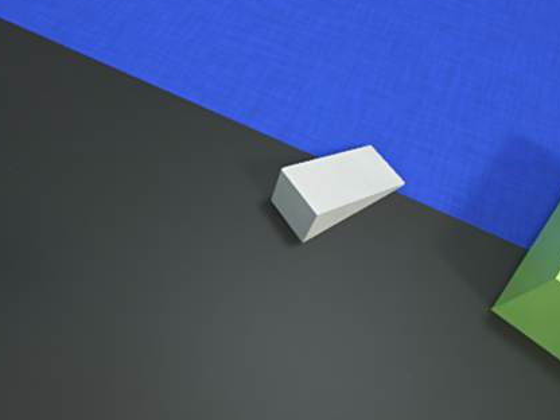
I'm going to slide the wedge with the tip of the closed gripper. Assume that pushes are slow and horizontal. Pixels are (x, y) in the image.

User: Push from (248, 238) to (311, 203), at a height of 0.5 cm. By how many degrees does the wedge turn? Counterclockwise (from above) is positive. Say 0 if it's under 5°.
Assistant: 0
